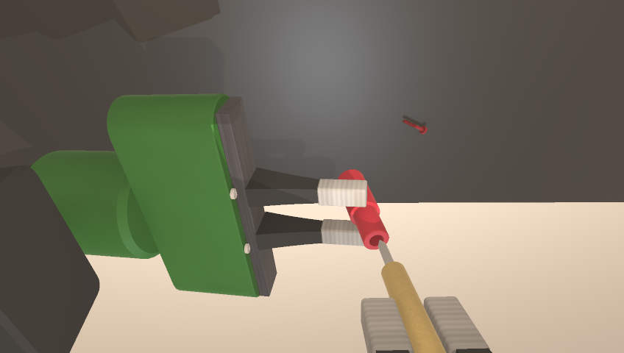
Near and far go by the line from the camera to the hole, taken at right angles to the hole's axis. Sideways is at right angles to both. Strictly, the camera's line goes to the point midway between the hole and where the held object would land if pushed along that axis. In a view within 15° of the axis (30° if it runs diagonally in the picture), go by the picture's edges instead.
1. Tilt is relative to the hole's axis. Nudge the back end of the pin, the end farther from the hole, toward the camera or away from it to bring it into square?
Away from it

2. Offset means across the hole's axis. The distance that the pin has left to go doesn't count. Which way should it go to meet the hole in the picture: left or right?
Left

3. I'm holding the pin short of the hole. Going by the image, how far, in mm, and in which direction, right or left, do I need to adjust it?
1.3 mm, left

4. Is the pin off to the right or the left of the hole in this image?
The right

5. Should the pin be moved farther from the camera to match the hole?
Yes
